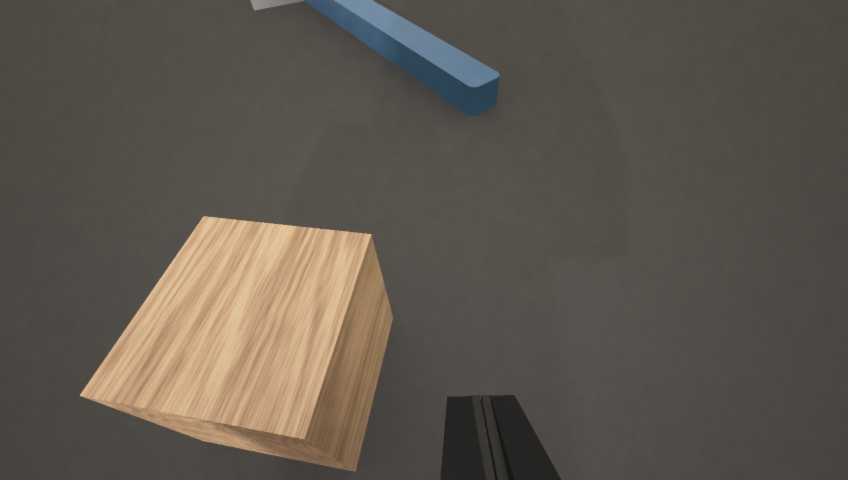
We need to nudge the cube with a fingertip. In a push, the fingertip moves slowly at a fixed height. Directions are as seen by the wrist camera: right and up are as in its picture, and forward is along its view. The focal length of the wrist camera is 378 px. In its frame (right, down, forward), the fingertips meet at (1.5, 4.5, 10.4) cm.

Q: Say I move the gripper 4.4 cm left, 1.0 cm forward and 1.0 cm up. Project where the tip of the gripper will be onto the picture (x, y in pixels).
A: (328, 356)

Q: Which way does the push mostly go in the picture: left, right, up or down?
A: left

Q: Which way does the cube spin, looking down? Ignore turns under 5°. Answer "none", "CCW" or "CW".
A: none

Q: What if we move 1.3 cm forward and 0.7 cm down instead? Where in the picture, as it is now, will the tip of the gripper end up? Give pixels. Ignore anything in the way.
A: (474, 407)

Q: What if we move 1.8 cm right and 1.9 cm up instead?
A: (546, 335)
